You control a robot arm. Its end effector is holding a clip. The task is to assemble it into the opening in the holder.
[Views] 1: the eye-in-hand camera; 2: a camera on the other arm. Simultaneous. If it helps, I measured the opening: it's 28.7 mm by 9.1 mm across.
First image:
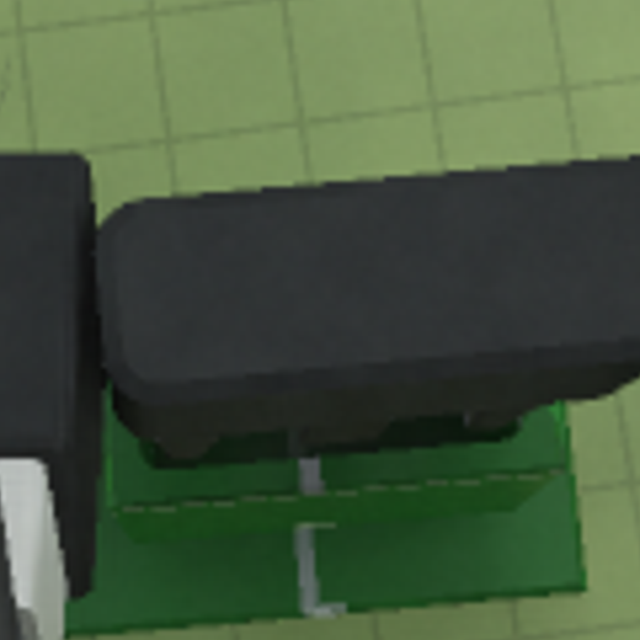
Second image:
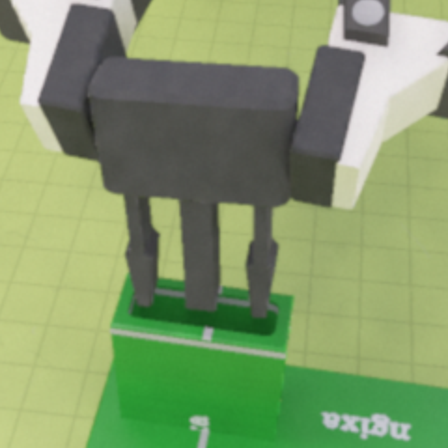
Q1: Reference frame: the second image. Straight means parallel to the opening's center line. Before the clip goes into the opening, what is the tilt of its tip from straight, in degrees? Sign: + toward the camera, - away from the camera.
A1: +2°

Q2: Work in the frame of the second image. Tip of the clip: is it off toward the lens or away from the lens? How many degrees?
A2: Toward the lens, 2°

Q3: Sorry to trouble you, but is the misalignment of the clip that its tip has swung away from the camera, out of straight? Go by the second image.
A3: No

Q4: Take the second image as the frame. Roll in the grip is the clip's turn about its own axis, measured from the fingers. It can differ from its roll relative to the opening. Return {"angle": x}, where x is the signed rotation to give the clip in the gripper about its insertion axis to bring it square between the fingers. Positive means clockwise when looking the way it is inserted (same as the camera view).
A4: {"angle": 6}

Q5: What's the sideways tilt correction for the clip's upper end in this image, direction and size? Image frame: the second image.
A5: Right, 2°

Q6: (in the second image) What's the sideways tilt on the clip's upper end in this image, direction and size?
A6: Left, 2°
